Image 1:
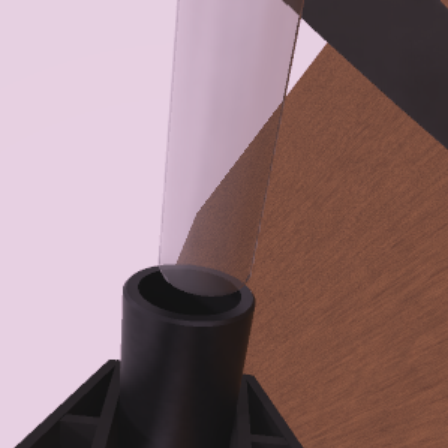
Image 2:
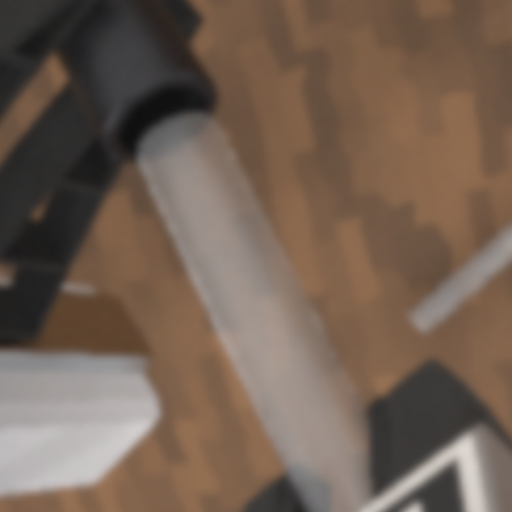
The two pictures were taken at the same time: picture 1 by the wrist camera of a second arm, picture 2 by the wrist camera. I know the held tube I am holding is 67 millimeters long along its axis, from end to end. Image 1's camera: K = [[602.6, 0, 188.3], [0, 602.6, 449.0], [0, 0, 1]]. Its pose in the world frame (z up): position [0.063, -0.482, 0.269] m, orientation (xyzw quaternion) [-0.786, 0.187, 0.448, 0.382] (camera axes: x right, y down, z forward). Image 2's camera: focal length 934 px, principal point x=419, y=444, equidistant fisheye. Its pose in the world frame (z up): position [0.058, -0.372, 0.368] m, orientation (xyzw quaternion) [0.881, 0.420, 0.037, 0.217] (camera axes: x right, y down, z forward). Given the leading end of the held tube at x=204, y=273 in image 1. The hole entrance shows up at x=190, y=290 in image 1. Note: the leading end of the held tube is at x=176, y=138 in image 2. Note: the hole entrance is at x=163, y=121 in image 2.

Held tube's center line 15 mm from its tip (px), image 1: x=221, y=138
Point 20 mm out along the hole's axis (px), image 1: x=209, y=104
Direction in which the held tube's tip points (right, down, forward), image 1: [-0.10, 0.70, 0.70]
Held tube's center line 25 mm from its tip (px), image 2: x=255, y=300
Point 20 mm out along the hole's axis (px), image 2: x=233, y=237
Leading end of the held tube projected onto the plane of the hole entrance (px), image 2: x=168, y=125
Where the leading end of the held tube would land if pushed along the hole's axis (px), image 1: x=201, y=293

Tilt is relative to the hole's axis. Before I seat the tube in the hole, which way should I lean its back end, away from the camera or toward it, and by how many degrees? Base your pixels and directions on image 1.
Away from the camera, by 5 degrees.

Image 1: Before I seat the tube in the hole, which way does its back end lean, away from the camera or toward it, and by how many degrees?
Toward the camera, by 5 degrees.

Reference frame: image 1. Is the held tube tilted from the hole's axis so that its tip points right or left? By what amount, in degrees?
1 degree left

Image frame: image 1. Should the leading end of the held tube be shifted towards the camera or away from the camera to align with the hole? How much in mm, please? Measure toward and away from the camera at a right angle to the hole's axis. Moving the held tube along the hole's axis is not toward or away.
0 mm

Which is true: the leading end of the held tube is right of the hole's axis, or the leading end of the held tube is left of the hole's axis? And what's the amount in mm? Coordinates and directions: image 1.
1 mm right

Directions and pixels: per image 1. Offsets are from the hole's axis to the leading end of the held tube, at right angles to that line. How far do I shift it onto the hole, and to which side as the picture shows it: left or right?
1 mm to the left

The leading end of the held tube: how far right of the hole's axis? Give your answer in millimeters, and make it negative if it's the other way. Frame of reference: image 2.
0

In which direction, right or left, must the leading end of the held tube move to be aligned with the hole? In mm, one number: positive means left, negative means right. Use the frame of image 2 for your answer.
0

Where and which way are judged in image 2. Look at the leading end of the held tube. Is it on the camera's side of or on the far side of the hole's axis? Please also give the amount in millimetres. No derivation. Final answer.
1 mm to the far side
